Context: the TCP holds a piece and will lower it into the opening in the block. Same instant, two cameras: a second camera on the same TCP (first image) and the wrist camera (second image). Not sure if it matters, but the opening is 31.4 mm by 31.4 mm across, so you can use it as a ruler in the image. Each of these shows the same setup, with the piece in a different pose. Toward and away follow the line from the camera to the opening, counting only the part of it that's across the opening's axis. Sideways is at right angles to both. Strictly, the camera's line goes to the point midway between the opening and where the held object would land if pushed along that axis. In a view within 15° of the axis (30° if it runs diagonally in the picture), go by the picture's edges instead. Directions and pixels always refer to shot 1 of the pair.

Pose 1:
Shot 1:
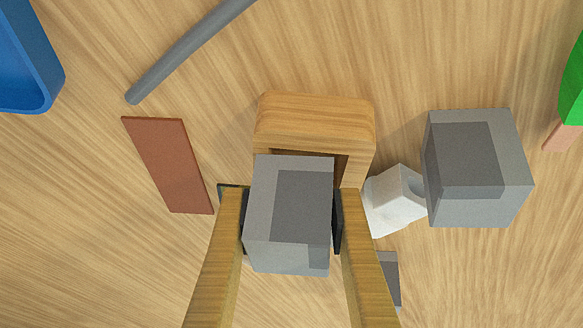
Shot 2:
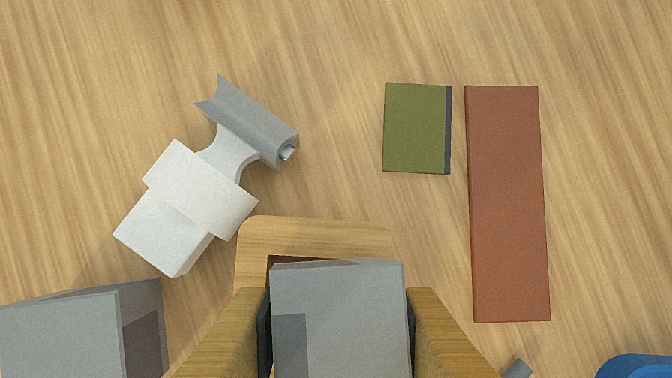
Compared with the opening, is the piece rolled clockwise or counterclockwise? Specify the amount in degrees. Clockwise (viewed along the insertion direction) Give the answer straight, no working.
counterclockwise, 7 degrees
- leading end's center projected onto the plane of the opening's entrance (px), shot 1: (297, 173)

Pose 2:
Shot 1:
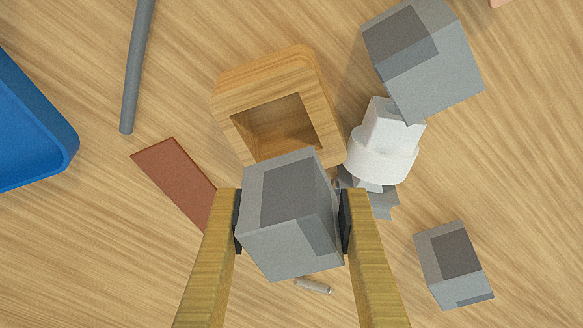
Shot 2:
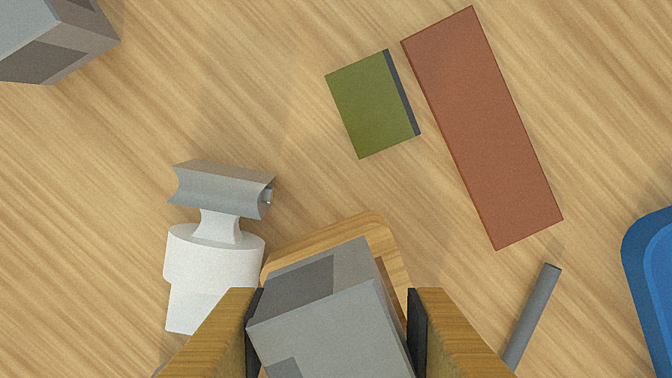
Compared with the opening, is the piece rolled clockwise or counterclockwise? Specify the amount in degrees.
0 degrees
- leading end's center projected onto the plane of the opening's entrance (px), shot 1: (291, 155)

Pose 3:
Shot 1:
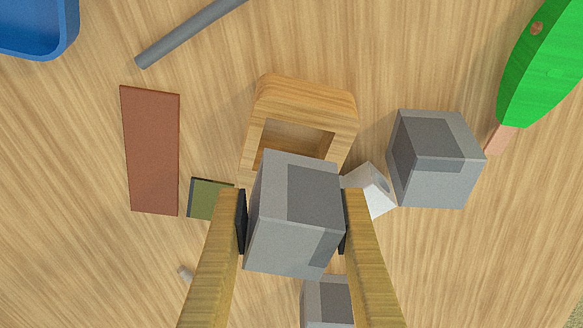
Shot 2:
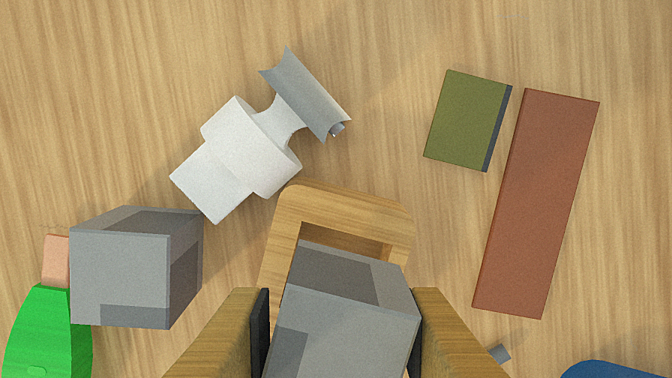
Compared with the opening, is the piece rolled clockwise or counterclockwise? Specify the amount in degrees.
0 degrees
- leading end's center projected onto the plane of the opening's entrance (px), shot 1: (291, 152)

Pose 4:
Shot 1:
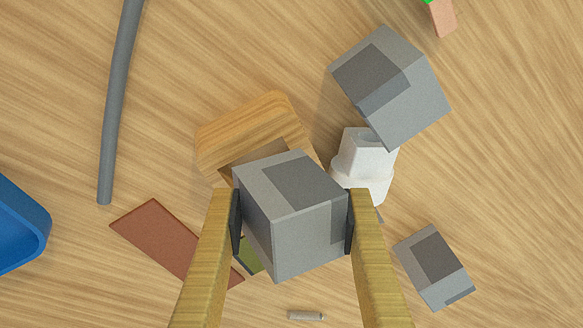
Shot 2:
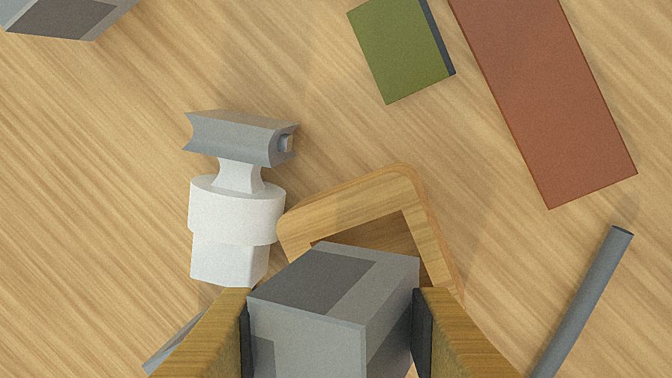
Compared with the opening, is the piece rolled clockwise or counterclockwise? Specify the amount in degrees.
clockwise, 24 degrees
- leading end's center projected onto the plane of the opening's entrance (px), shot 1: (263, 172)

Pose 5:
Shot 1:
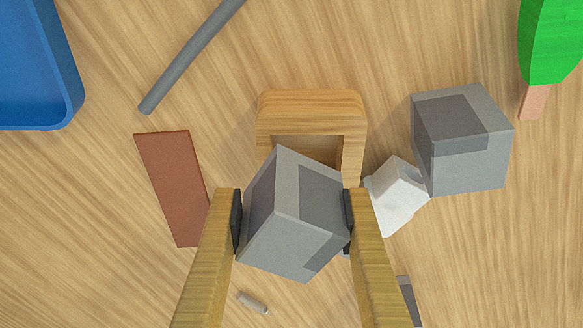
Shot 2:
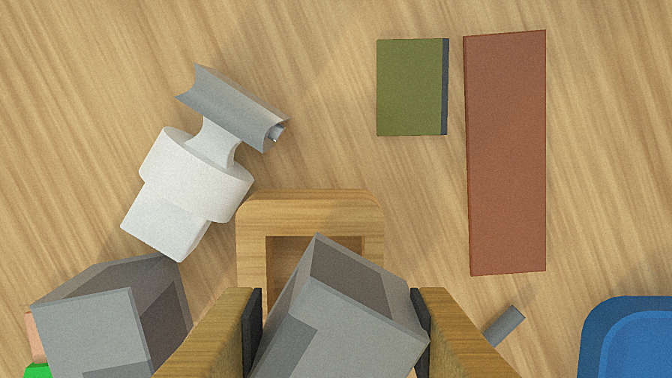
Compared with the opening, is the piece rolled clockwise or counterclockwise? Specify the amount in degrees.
clockwise, 30 degrees
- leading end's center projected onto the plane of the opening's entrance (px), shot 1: (291, 163)

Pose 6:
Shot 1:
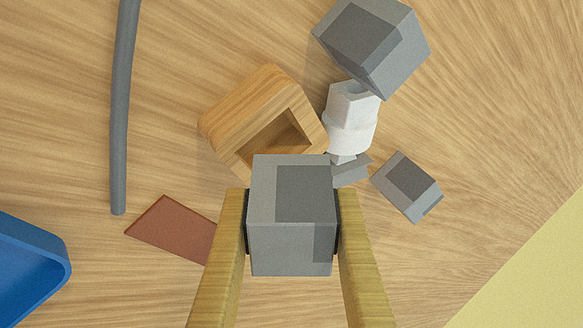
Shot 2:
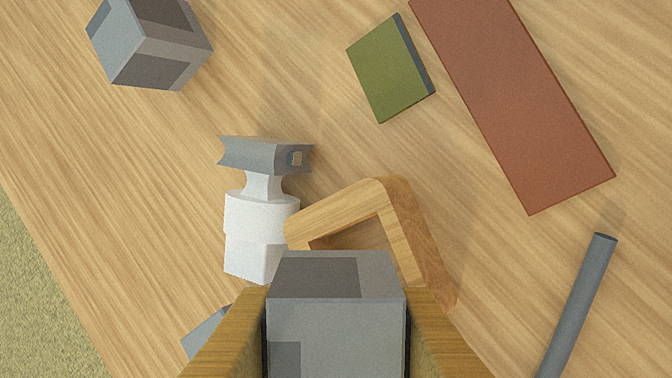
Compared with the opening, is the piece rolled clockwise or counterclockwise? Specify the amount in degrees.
clockwise, 27 degrees
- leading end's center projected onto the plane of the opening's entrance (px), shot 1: (264, 149)
